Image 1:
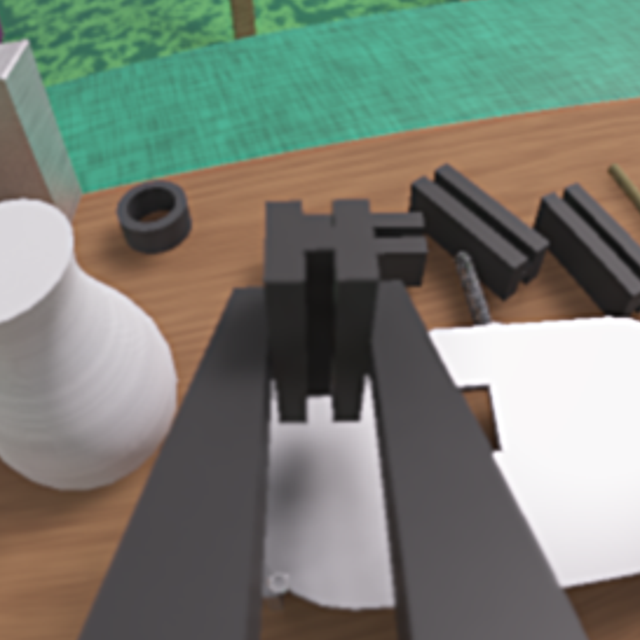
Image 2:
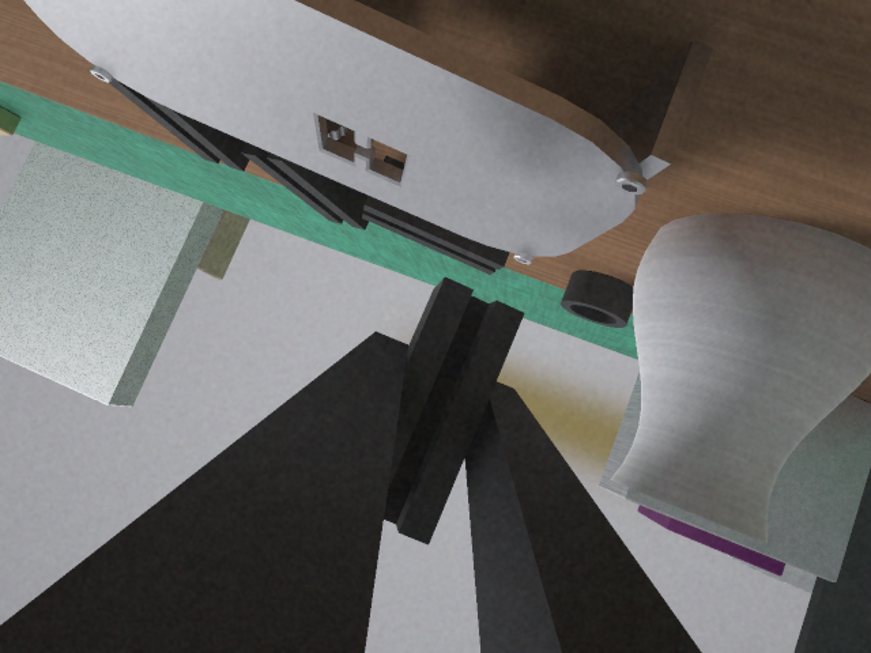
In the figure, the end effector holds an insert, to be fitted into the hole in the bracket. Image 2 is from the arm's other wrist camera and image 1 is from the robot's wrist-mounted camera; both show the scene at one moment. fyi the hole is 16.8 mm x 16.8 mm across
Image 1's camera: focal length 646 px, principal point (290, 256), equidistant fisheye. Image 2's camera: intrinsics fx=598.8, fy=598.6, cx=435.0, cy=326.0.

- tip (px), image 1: (318, 387)
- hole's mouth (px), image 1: (459, 419)
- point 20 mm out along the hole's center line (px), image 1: (475, 373)
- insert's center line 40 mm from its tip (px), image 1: (319, 251)
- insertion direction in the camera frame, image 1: [0.06, 0.65, 0.75]
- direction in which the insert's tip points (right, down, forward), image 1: [0.03, 0.66, 0.75]
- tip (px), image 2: (476, 300)
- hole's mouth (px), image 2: (361, 153)
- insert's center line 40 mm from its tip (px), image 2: (390, 501)
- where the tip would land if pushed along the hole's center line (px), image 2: (508, 219)
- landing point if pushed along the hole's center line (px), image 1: (320, 425)

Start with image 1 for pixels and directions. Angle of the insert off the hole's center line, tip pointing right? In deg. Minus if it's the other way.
-1.3

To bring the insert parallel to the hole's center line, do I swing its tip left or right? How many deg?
right, 1.3°

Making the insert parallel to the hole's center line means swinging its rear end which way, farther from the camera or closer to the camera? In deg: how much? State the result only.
closer, 0.4°

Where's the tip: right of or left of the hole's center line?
left

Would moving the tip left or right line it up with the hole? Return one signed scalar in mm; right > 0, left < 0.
30
